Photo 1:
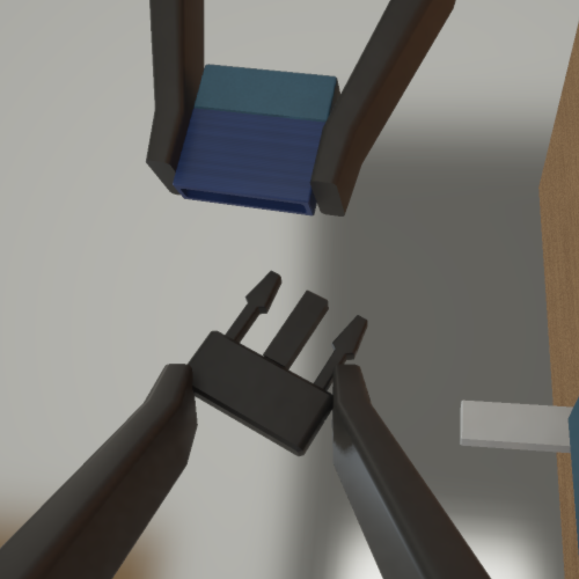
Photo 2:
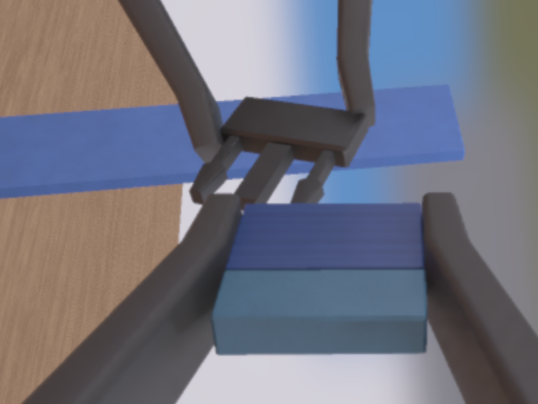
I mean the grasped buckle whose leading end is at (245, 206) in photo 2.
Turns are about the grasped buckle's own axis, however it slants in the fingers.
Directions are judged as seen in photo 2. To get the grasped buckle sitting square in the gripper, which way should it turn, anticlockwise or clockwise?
anticlockwise

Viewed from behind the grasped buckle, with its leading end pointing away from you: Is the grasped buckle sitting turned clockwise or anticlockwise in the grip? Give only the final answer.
anticlockwise

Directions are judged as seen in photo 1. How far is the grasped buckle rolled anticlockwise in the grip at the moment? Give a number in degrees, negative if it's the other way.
4

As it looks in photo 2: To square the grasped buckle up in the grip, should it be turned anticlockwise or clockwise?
anticlockwise
